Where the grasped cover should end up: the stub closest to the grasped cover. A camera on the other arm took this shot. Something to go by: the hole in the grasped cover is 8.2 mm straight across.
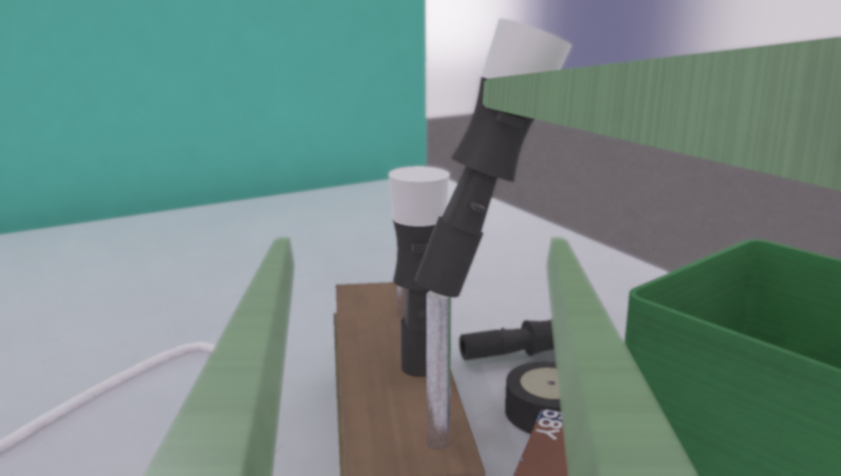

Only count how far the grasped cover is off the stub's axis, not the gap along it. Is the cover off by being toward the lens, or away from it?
Toward the lens, 7 mm.
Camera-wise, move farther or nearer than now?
Farther
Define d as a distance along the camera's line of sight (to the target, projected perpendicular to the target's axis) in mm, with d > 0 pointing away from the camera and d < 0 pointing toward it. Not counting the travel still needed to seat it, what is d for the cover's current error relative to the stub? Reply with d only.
-7
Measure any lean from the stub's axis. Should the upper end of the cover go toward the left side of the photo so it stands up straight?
Yes
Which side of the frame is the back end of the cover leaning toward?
Right
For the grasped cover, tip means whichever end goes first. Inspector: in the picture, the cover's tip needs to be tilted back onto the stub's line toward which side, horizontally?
Right
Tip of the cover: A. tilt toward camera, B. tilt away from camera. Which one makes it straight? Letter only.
B
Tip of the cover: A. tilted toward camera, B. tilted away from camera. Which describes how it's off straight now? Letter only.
A
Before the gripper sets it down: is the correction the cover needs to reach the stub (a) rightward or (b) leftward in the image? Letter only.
a
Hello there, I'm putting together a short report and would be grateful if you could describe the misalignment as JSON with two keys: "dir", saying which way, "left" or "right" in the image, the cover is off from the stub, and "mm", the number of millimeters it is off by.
{"dir": "left", "mm": 1}
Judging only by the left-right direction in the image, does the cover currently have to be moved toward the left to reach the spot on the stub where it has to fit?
No
